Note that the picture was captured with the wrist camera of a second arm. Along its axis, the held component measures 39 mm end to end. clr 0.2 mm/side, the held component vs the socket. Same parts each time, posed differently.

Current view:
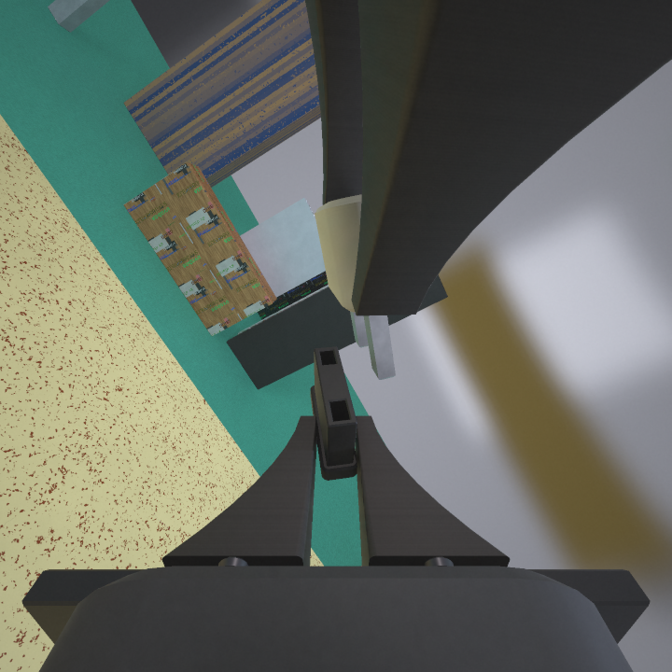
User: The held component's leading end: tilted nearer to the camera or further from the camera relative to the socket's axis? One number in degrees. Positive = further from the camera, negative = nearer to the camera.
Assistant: -17.1

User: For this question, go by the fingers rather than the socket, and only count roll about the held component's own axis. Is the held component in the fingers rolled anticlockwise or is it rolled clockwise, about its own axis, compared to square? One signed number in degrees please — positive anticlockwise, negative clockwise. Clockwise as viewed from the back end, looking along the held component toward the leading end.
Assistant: 3.1

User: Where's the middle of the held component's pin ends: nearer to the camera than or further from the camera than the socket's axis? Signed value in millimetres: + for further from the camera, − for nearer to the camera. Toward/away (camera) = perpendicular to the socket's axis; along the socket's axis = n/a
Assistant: -2.5

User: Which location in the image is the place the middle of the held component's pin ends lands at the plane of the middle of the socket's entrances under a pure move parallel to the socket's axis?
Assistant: (368, 390)

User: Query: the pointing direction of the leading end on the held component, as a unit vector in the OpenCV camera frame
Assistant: [0.18, 0.93, 0.32]

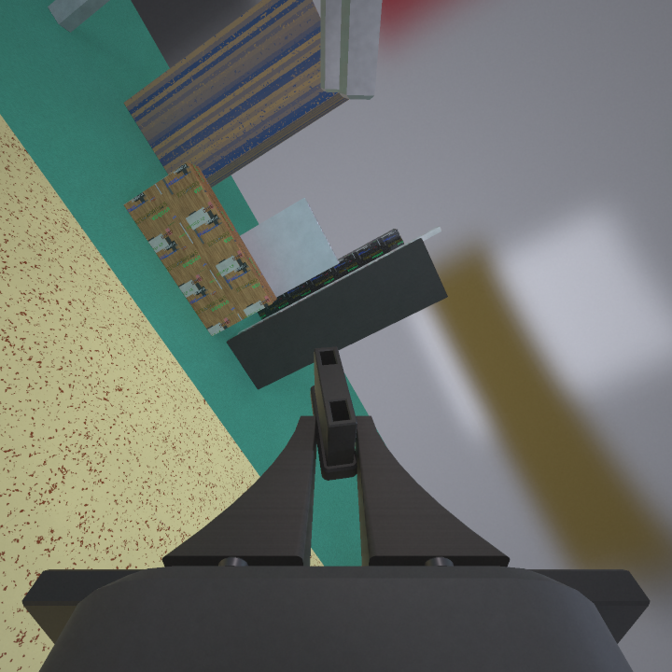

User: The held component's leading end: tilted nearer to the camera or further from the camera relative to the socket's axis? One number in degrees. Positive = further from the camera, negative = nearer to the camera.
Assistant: 0.0

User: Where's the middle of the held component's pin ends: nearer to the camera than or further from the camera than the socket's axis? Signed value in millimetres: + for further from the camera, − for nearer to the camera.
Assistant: 0.0

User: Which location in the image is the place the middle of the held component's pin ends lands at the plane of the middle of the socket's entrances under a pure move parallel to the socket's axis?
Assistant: (333, 380)

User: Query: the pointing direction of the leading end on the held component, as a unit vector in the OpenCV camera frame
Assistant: [-0.03, 0.79, 0.61]

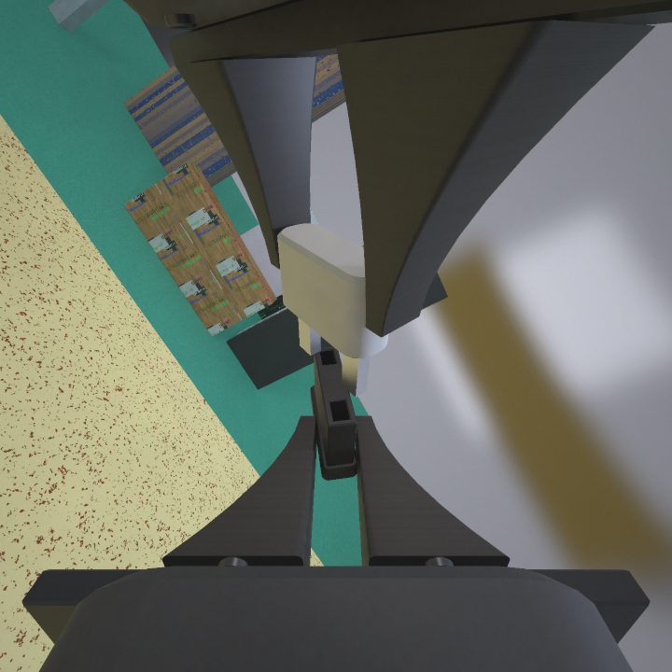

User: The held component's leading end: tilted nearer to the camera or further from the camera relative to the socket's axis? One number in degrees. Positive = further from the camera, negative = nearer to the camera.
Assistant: 0.4

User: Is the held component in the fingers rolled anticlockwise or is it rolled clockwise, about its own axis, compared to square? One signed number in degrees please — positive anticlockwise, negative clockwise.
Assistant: 0.0

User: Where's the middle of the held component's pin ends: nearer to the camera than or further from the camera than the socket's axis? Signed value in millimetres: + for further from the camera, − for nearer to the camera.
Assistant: 5.4

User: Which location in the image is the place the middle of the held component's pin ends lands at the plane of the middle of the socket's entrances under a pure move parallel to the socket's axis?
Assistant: (330, 368)

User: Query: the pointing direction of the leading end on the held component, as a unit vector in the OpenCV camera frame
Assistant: [-0.02, 0.79, 0.61]

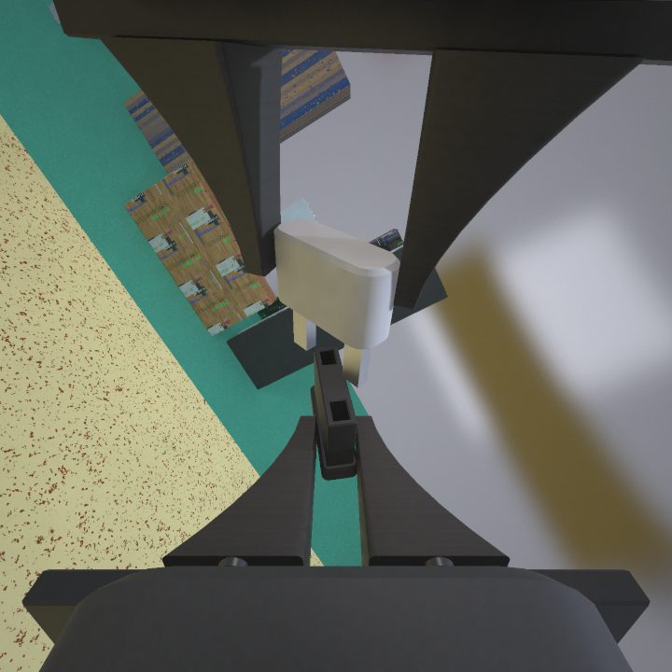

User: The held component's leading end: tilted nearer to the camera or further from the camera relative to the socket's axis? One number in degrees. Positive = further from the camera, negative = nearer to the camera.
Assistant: 0.7

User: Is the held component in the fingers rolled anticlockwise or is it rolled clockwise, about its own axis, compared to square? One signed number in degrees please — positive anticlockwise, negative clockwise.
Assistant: -25.5

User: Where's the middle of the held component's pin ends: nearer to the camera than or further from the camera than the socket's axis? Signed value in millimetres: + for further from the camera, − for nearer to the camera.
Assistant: 7.8

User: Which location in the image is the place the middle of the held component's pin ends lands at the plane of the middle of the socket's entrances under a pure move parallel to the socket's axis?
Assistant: (328, 363)

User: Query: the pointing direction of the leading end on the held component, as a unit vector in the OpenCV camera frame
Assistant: [-0.04, 0.79, 0.62]

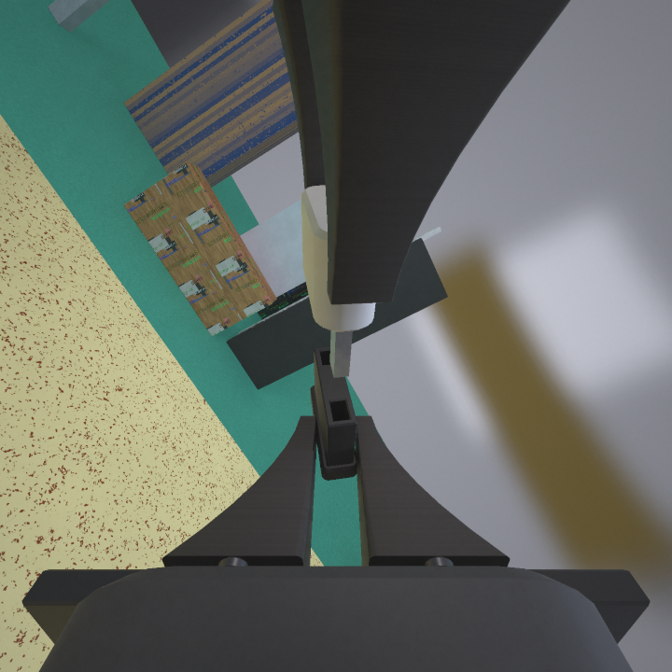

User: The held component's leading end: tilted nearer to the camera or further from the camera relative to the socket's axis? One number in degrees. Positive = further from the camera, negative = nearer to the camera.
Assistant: 0.1

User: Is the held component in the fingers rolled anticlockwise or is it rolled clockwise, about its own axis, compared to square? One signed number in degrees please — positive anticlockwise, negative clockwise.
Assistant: 0.0

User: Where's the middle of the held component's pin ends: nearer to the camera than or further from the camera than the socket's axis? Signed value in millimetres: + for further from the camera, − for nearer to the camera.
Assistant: 5.1

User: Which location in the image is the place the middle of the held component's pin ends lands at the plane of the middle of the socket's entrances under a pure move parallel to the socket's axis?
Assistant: (331, 369)

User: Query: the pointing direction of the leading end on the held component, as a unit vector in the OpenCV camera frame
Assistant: [-0.04, 0.79, 0.61]

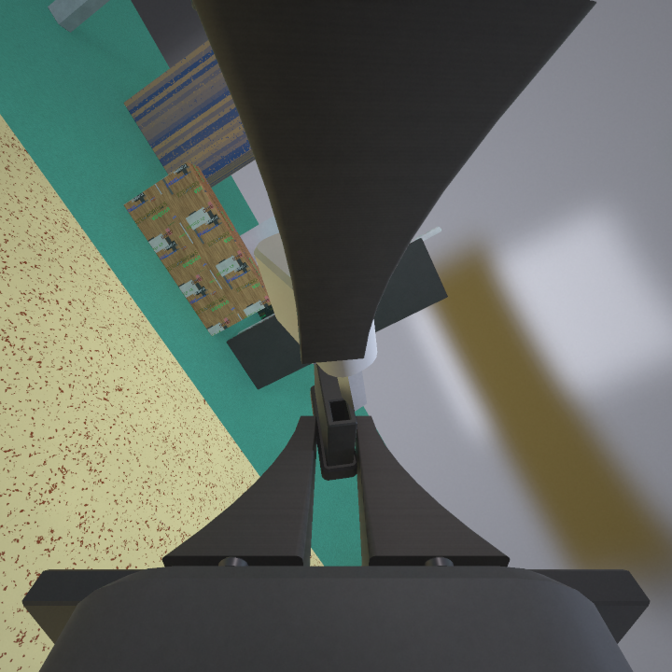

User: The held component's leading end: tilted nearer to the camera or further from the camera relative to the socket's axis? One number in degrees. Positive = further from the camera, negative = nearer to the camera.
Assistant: 4.4

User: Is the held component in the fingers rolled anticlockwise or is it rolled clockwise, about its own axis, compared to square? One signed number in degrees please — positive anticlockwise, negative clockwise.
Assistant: 22.9

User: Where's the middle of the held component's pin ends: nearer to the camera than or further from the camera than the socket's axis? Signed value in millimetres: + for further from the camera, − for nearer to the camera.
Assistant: -0.1

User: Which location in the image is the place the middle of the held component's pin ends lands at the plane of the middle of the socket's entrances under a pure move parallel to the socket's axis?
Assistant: (332, 381)

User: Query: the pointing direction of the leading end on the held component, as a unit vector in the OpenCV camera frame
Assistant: [0.15, 0.74, 0.66]

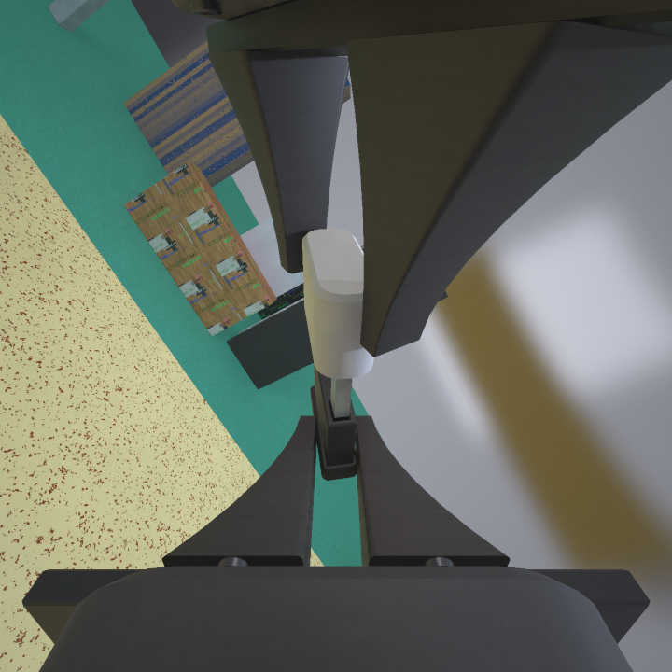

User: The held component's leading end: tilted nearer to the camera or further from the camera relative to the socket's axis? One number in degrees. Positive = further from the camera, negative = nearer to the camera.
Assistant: 0.0

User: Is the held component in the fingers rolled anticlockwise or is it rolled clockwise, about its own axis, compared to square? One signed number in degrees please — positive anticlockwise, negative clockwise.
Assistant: -21.2

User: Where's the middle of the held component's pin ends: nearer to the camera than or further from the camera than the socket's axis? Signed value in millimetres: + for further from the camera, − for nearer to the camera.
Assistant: 0.0

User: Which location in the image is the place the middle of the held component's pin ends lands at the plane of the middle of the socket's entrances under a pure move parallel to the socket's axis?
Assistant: (333, 380)

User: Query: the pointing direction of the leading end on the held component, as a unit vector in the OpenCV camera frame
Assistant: [-0.03, 0.79, 0.61]
